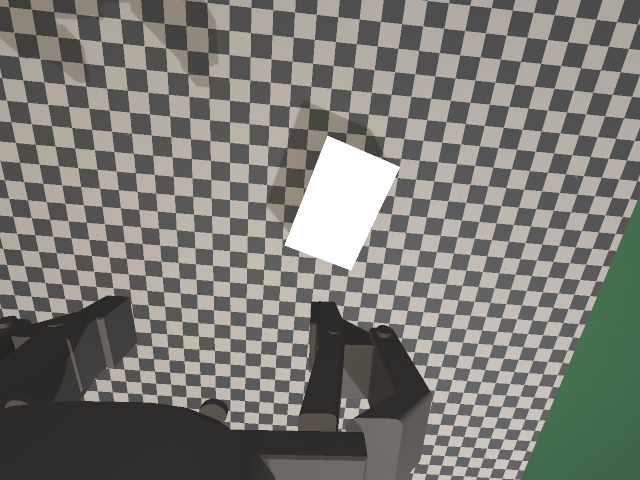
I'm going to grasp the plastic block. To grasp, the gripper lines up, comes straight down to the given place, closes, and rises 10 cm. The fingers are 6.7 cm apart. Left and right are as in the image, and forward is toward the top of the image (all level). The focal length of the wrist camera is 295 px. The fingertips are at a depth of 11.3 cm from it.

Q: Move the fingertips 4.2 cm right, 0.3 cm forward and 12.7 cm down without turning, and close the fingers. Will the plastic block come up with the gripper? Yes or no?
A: No
